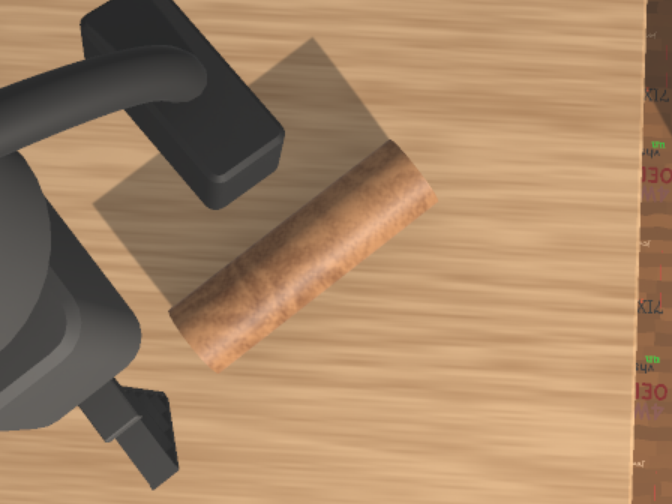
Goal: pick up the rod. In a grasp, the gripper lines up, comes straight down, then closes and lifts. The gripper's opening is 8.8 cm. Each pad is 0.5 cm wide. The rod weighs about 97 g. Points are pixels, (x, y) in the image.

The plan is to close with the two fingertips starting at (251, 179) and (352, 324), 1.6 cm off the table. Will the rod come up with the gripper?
Yes
